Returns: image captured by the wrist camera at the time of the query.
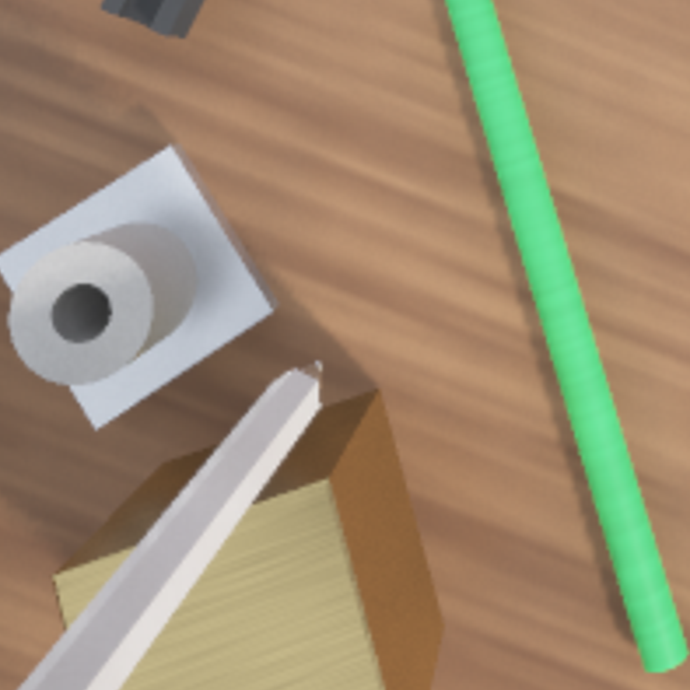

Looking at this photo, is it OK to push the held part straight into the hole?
No. Swing the held part's rear end 6 degrees to the right and 9 degrees toward the top of the picture, pivoting on its leading end. Shift the held part 44.0 mm to the left and 2.2 mm toward the top of the picture. Then guide it straight in.

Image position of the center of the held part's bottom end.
(319, 364)

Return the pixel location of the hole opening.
(81, 313)

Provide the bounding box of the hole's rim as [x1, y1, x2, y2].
[51, 283, 111, 343]

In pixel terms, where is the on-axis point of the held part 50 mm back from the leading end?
(187, 536)

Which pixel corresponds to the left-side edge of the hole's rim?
(51, 313)

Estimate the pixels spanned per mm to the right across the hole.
6.3

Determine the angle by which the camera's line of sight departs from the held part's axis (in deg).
25 degrees

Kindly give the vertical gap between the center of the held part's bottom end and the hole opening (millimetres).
33.9 mm

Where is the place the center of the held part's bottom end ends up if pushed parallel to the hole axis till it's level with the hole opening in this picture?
(353, 321)

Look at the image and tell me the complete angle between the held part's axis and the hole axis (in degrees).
11 degrees
